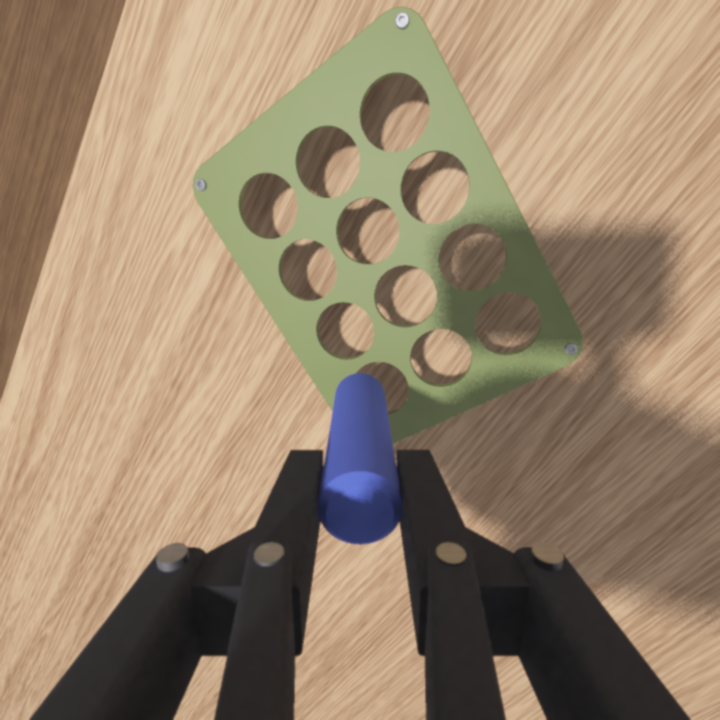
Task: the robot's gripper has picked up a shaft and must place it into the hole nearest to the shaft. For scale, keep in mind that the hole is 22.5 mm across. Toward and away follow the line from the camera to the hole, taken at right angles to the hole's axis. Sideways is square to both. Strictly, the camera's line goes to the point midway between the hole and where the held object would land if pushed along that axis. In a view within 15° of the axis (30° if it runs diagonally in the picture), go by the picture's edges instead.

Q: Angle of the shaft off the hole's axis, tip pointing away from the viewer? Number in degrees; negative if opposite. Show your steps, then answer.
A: Tip at [360, 394]
50 mm back along its center line: [360, 463]
If it were straight, that would be at [323, 467]
The difference has a component of 16.8 px toward the viewer
At about 3.25 px/mm, that's 16.8 / 3.25 = 5.2 mm
Its back end leans asin(5.2 / 50) = 6° that way, so its tip points away from the viewer
Answer: 6
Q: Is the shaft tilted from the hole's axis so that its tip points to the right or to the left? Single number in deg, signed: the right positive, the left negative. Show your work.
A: Tip at [360, 394]
50 mm back along its center line: [360, 463]
If it were straight, that would be at [323, 467]
The difference has a component of 31.6 px to the right
At about 3.84 px/mm, that's 31.6 / 3.84 = 8.2 mm
Its back end leans asin(8.2 / 50) = 9° that way, so its tip points to the left
Answer: -9
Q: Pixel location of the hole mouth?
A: [380, 389]
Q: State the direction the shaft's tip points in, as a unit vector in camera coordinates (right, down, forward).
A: [0.00, -0.28, 0.96]
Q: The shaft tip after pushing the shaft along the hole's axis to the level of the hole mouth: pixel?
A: [364, 386]
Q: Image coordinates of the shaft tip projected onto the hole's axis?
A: [376, 397]
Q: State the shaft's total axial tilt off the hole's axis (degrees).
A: 11
